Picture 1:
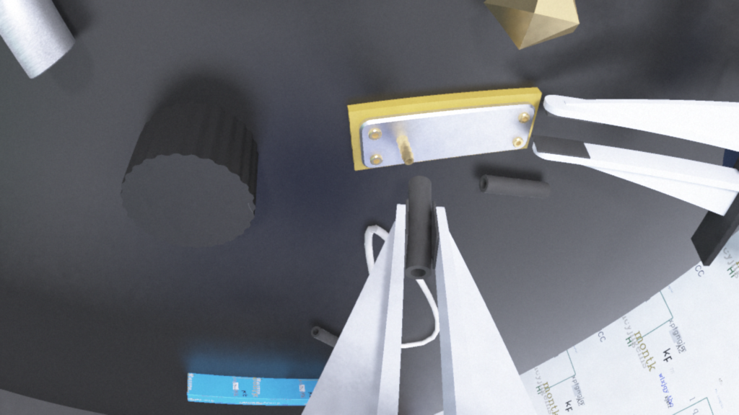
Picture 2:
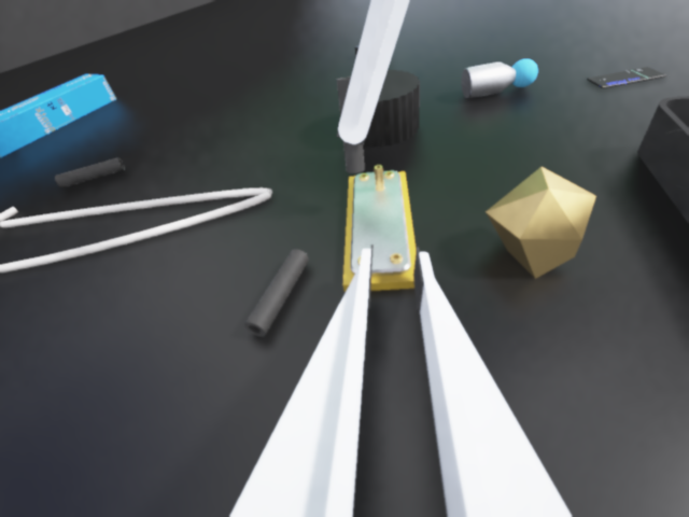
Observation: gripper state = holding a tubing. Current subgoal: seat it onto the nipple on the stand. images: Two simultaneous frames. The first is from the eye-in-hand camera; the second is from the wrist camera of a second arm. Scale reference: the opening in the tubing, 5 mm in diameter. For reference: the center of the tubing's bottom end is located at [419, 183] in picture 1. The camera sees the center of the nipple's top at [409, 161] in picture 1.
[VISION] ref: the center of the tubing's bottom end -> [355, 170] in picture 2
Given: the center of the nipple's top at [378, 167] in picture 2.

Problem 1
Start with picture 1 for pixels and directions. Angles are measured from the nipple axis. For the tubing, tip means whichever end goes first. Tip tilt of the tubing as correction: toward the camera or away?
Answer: As correction, the tip should be tilted 4.3° toward the camera.

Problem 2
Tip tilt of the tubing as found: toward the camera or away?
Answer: As found, the tip is tilted 4.3° away from the camera.

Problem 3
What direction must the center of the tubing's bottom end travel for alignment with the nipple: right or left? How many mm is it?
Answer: 1.2 mm left

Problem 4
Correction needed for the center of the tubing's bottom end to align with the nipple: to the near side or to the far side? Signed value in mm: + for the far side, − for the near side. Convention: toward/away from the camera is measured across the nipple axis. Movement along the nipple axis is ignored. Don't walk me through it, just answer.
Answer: -11.1

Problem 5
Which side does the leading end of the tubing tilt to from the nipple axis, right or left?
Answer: right
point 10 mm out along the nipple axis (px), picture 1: [415, 181]
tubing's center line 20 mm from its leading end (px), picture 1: [419, 225]
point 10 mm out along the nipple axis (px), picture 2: [376, 147]
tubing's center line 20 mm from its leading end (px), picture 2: [351, 126]
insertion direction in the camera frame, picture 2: [0.13, 0.71, 0.69]
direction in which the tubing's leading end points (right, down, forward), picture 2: [0.10, 0.86, 0.50]
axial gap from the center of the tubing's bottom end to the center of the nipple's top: 1.7 mm
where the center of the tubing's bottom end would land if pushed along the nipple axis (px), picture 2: [356, 173]
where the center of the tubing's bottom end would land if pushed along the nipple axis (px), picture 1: [418, 180]

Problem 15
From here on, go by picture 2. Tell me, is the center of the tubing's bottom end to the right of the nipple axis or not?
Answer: no

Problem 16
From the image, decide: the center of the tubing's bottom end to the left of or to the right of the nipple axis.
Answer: left
